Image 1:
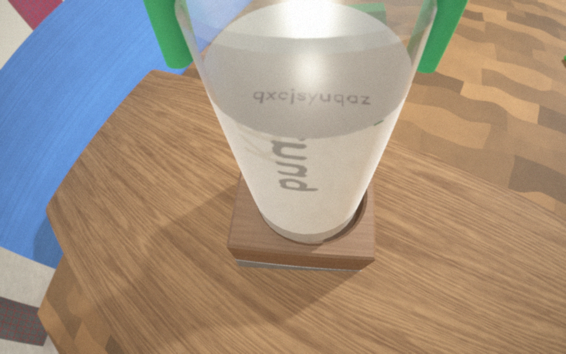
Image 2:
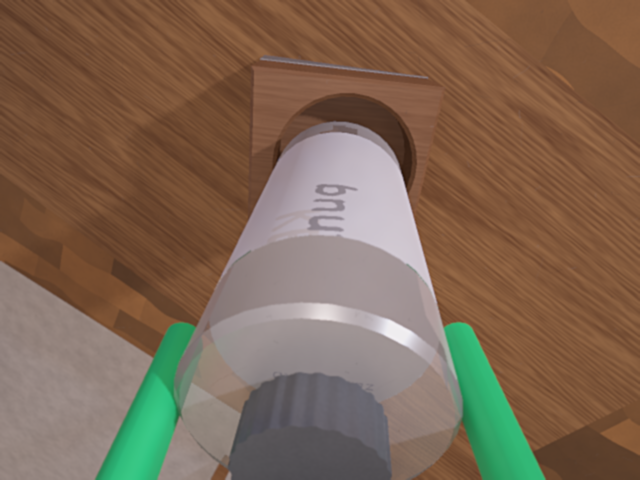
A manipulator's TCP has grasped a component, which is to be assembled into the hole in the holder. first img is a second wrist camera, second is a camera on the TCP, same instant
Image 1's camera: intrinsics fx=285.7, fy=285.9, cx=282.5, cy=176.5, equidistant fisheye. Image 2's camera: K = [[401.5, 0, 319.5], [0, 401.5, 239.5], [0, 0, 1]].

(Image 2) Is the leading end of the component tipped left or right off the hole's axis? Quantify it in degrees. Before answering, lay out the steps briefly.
Leading end at (337, 183)
50 mm back along its center line: (333, 230)
If it were straight, that would be at (342, 226)
The difference has a component of 9.8 px left
At about 2.45 px/mm, that's 9.8 / 2.45 = 4.0 mm
Its tail end leans asin(4.0 / 50) = 5° that way, so its leading end points right
Answer: right, 5°

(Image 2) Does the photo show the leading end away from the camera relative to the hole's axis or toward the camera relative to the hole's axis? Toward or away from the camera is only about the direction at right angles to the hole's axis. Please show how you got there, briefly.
Image 2: leading end at (337, 183), hole at (344, 168)
Image 1: leading end at (307, 192), hole at (312, 190)
Let g be the gap along the axis, d the offset away from image 2's camera, and s the offset to the right in image 2
s ≈ -4.6 mm
In image 2 it looks 6.9 mm out along the axis: 0.32 g + 0.95 d + 0.03 s = 6.9
In image 1 it looks -2.0 mm out along the axis: 0.44 g - 0.83 d + 0.34 s = -2.0
Solving: g = 7.9 mm, d = 4.7 mm
Answer: away

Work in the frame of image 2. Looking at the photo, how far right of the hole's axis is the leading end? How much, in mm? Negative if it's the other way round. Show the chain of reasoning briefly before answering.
Leading end at (337, 183), hole at (344, 168)
Gap along the axis ≈ 8.1 mm
Pushed straight in, it lands at (336, 178)
Its miss has a component of 8.7 px left
Scale that way ≈ 1.88 px/mm
Offset = 8.7 / 1.88 = 4.6 mm
Answer: -4.6

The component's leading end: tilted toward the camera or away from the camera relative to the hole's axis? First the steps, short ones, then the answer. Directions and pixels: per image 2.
If it were straight, the component would be seen about 20° from end-on
It's seen about 22° from end-on
Its tail end leans 22 - 20 = 2° away from the camera, so its leading end points toward the camera
Answer: toward

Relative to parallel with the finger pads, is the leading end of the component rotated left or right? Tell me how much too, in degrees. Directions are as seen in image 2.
right, 4°
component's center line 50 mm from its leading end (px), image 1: (307, 151)
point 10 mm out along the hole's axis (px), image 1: (313, 183)
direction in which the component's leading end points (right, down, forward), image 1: [0.08, 0.43, 0.90]
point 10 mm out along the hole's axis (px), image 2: (345, 175)
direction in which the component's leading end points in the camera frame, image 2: [0.08, -0.50, 0.86]
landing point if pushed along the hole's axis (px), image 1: (306, 197)
